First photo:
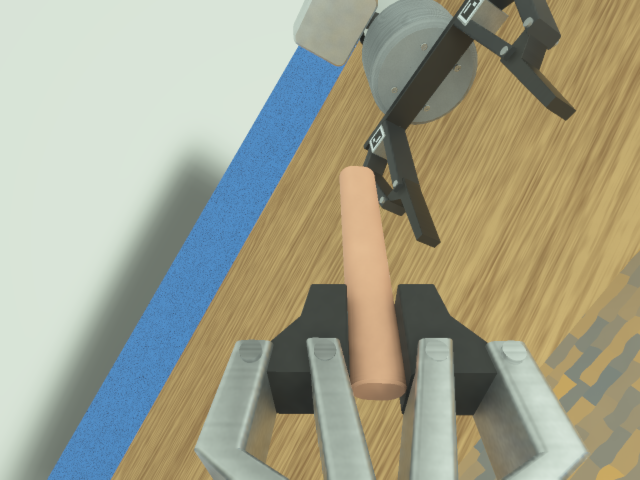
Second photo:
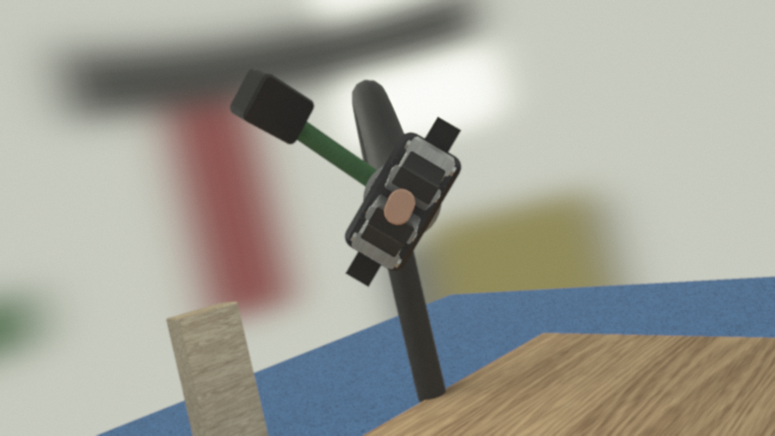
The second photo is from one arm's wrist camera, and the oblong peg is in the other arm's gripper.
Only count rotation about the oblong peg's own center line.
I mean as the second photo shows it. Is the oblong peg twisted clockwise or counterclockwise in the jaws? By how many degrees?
6.6° counterclockwise

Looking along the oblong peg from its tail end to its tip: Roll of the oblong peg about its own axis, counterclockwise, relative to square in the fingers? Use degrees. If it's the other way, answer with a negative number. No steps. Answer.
-6.6

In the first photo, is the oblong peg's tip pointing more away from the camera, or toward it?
away
